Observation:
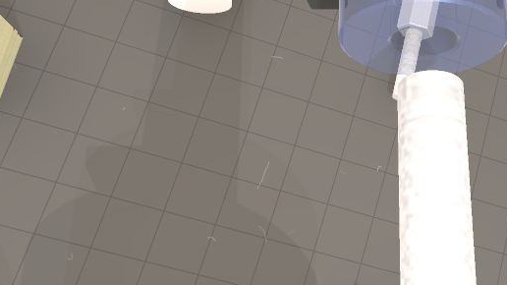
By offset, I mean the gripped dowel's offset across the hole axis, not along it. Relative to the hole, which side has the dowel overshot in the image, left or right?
Right
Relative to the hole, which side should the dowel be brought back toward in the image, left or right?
Left
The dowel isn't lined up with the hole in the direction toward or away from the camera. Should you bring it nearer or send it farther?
Farther
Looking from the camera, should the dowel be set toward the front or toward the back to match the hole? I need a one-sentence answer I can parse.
It should be set toward the back.
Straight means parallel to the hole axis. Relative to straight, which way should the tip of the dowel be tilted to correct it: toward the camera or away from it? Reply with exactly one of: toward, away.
toward
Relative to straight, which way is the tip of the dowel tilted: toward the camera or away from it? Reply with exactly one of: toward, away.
away
